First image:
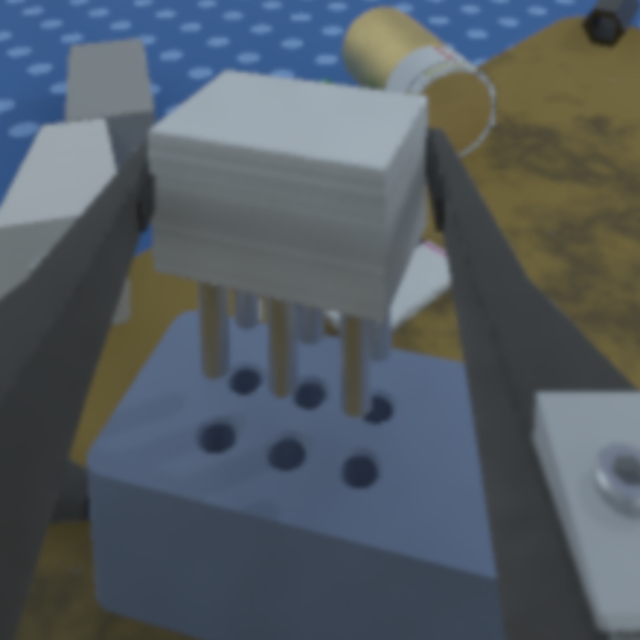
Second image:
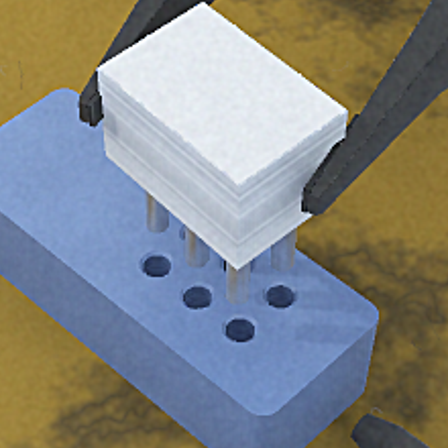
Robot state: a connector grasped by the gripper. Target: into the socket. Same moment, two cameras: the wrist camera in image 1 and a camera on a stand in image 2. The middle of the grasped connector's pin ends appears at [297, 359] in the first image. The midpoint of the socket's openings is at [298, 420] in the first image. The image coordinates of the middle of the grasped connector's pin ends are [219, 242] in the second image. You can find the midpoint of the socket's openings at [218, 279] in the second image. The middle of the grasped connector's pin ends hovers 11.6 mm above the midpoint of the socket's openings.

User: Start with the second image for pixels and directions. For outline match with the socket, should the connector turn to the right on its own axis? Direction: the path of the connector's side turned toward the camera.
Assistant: yes
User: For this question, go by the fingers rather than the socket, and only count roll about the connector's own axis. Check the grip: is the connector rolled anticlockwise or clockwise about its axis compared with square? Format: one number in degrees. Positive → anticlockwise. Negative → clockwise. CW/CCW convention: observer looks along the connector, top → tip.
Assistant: -19
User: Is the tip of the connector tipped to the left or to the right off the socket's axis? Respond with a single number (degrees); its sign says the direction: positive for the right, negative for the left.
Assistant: 1
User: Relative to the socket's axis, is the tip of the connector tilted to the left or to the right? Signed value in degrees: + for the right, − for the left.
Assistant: 1
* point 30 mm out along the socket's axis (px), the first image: [296, 260]
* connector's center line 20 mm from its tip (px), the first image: [296, 248]
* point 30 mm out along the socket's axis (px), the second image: [220, 179]
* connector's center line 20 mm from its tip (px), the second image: [219, 176]
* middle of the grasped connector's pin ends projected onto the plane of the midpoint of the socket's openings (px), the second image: [218, 279]
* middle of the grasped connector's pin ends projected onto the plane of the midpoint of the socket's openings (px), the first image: [298, 420]
